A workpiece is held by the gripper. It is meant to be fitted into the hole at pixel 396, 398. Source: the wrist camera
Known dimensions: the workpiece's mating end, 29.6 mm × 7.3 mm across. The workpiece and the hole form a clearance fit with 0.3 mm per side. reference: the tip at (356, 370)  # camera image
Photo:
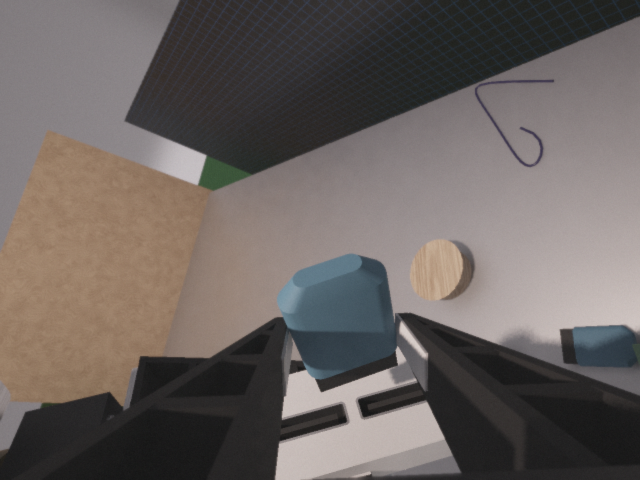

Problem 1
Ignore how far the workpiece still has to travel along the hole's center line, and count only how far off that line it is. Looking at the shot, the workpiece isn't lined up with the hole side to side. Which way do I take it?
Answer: Right

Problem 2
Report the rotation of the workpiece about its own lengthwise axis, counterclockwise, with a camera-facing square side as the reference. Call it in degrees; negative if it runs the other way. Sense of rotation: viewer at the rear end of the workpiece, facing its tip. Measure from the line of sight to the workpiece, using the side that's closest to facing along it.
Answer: 3.3

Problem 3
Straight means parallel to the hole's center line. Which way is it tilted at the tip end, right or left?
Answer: right

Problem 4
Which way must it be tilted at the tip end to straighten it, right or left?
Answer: left

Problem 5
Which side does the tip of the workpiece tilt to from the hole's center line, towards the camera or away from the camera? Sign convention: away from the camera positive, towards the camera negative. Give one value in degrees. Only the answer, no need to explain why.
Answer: 1.4

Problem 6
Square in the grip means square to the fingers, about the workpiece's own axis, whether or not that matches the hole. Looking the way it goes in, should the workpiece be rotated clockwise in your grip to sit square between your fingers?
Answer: Yes

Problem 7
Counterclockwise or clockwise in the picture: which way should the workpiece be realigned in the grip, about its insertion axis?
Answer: clockwise

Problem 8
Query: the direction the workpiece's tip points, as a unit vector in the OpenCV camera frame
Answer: [0.22, 0.76, 0.61]

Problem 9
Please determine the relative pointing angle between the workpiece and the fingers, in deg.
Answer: 58.3 degrees

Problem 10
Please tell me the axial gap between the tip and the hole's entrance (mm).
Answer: 19.9 mm

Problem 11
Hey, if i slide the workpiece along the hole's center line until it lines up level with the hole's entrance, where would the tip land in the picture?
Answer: (360, 399)

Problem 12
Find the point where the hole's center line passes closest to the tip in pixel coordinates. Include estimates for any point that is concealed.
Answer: (396, 369)
